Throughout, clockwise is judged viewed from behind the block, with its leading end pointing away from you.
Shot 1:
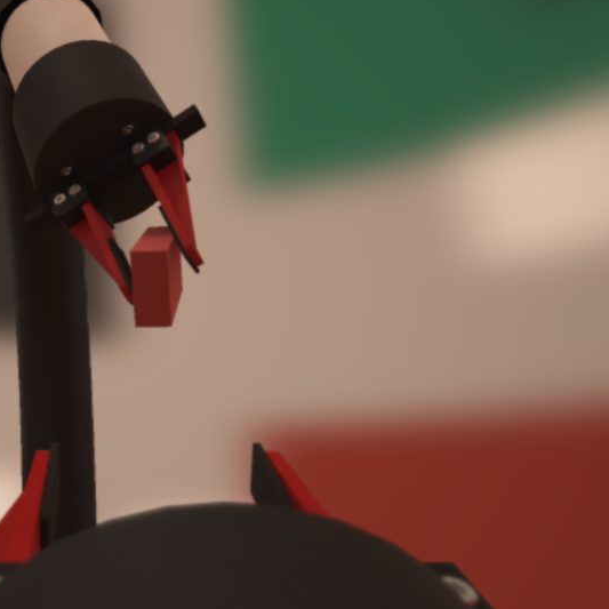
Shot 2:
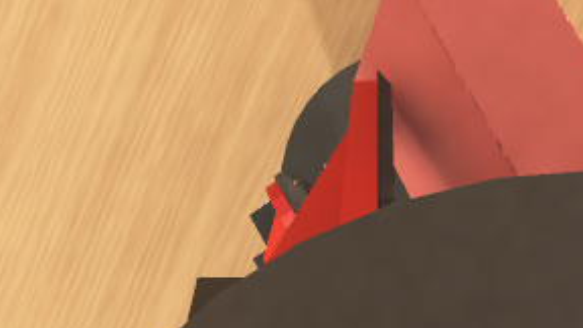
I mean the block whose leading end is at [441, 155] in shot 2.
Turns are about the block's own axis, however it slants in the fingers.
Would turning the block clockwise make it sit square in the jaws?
Yes
